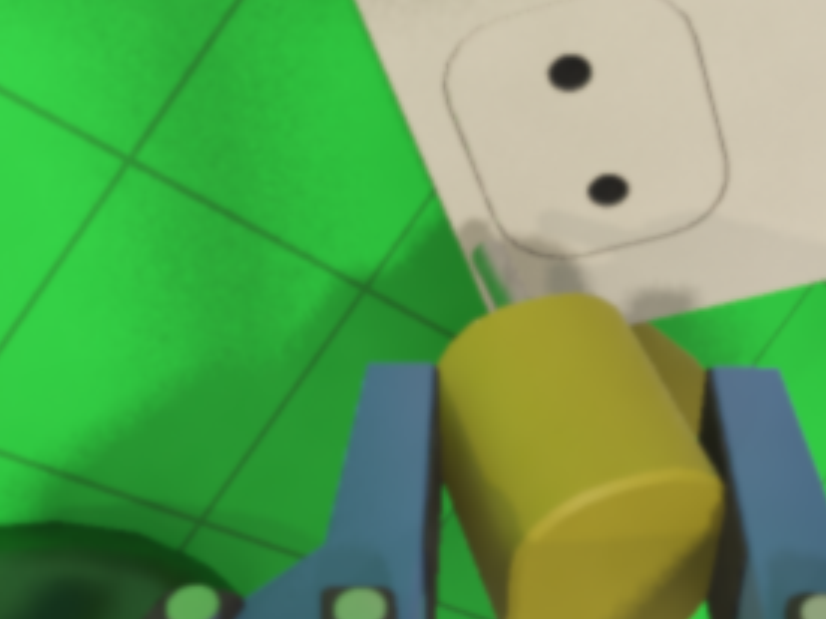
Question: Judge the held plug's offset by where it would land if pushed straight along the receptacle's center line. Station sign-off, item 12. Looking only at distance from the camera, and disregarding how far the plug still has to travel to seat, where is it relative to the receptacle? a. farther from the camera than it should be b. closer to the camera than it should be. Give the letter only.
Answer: a

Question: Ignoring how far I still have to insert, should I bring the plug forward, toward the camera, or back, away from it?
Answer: I should bring it forward.

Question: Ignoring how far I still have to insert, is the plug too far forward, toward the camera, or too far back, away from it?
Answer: It's too far back.

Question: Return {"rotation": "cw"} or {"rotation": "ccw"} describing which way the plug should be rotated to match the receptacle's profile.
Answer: {"rotation": "ccw"}

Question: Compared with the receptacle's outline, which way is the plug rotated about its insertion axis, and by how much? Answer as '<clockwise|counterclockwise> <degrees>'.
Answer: clockwise 18

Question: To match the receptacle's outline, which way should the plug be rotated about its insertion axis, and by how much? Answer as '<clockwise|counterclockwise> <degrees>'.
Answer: counterclockwise 18

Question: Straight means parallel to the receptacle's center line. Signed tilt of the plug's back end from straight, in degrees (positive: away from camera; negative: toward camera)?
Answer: +4°

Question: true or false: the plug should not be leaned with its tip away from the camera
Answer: false

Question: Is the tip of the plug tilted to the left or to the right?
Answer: The tip is tilted to the left.

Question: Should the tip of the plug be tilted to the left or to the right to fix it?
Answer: The tip should be tilted to the right.

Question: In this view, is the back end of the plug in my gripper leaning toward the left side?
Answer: No

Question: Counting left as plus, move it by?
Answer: -14.8 mm

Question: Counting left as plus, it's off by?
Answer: 14.8 mm

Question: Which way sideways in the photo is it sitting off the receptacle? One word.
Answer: left
